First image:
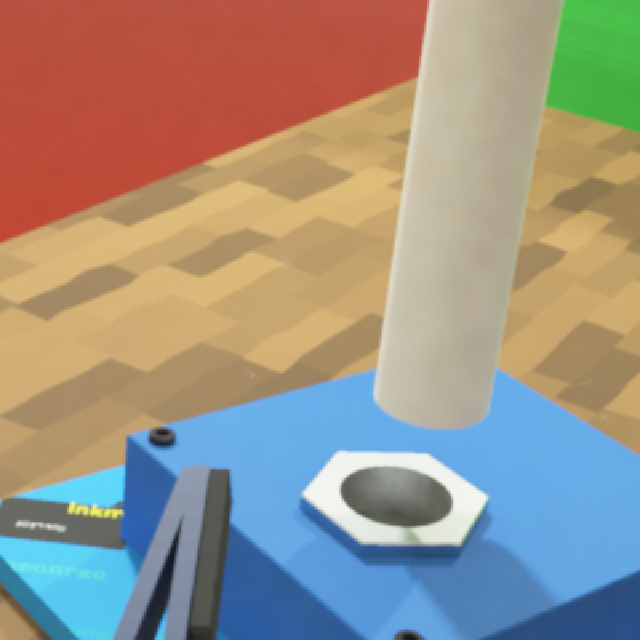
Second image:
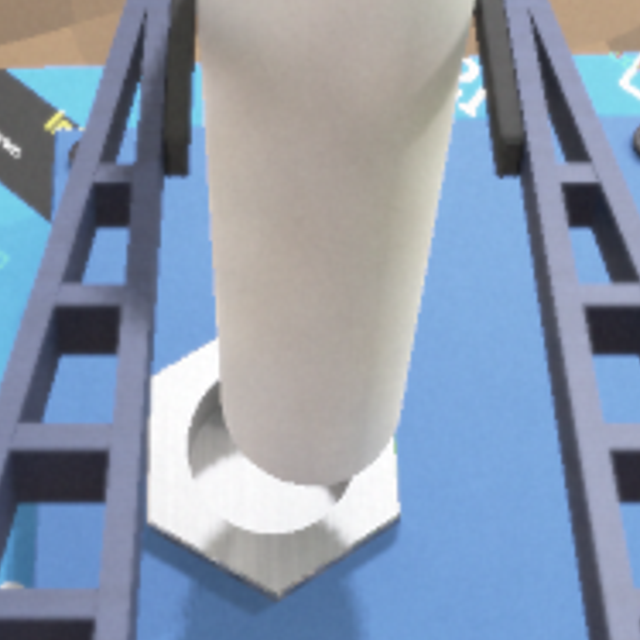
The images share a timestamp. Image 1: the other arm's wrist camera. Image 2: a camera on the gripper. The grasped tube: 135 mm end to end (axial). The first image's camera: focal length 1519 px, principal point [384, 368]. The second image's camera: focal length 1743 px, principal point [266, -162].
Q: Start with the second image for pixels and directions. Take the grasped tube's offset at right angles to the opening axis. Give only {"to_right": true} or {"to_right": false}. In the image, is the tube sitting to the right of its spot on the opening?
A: {"to_right": true}
